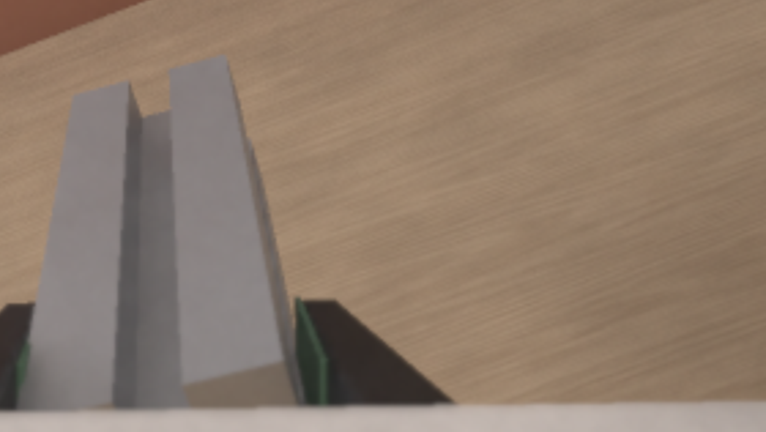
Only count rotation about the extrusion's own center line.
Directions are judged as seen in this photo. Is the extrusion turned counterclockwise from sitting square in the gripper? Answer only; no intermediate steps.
yes
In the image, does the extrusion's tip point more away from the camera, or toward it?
away
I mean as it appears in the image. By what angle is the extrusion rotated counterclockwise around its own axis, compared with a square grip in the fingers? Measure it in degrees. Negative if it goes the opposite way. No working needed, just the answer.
16
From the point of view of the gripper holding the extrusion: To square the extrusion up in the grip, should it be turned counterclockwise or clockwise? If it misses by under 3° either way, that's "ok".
clockwise
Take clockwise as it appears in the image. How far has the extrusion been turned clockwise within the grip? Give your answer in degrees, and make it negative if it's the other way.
-16
